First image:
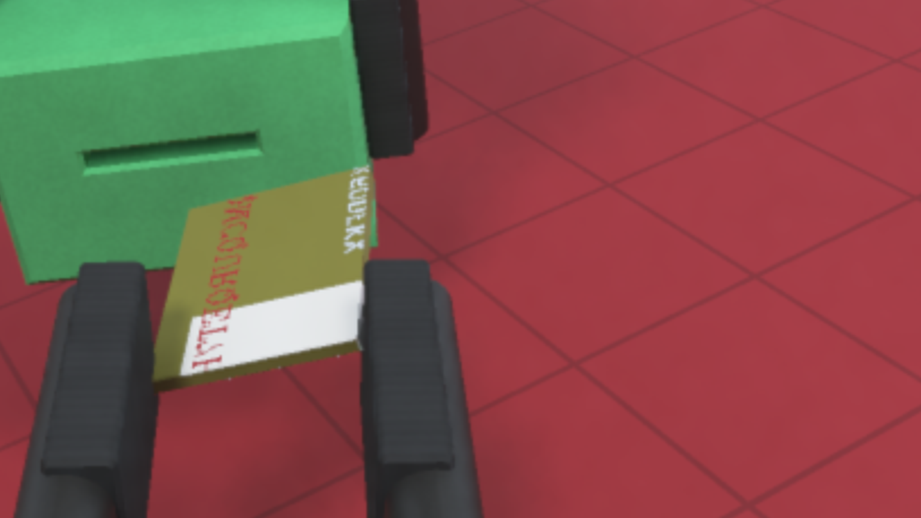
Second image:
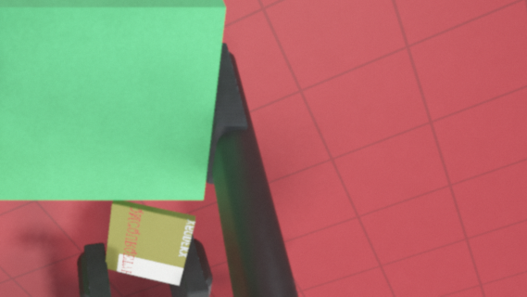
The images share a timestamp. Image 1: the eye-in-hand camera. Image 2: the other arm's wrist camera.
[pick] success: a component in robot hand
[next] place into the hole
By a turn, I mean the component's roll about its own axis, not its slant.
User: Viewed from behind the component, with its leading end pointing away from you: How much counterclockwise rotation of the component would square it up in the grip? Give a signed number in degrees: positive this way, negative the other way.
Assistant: -19

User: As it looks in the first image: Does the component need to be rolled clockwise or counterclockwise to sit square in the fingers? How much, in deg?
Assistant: 19° clockwise

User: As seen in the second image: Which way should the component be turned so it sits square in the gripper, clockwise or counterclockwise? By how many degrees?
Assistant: 19° counterclockwise
